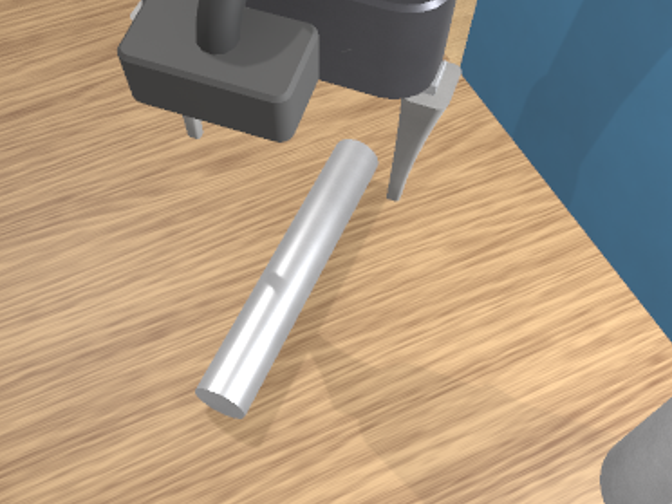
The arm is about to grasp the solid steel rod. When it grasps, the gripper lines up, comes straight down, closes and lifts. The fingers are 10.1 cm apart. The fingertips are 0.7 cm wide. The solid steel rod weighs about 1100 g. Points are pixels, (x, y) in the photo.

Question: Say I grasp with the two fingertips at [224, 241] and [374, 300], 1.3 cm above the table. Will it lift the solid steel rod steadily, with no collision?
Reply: Yes
